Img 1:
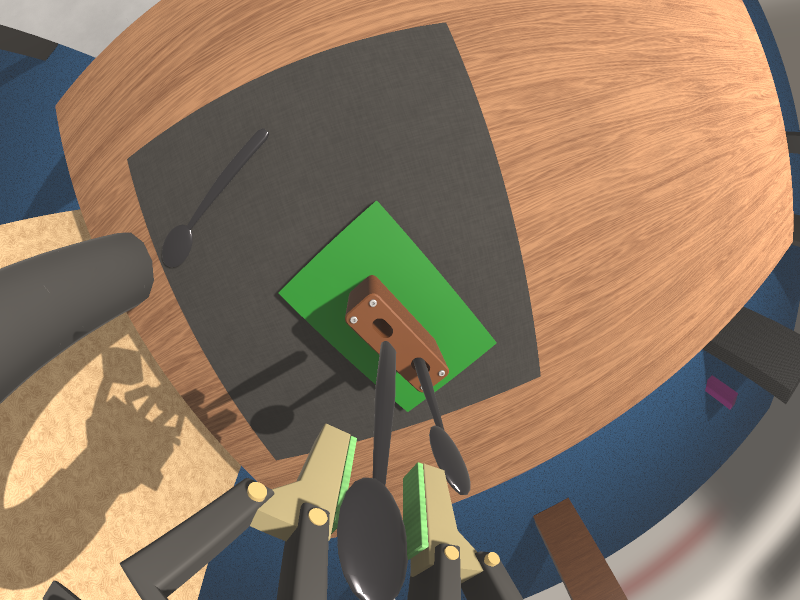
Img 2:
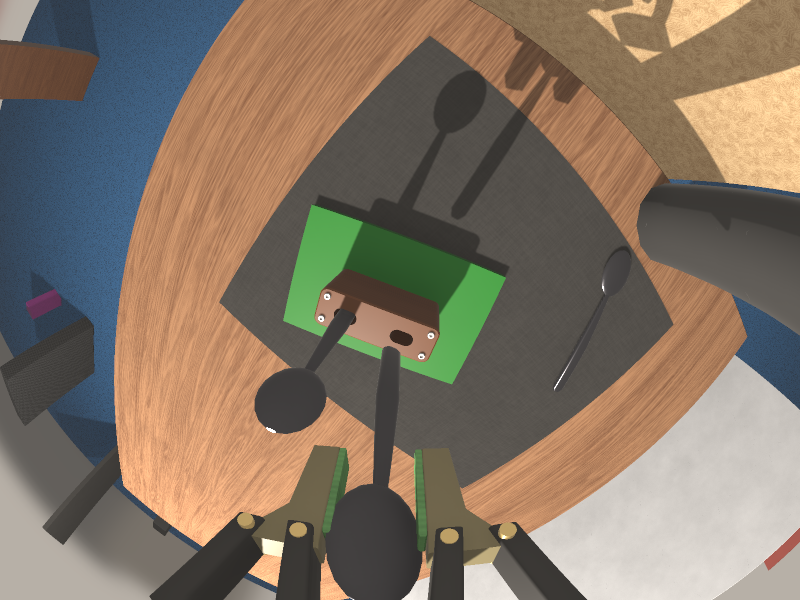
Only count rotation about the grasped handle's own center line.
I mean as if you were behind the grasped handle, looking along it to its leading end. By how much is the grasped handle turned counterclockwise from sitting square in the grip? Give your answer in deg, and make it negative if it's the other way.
-23

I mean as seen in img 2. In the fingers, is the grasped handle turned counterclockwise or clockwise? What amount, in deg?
23° clockwise
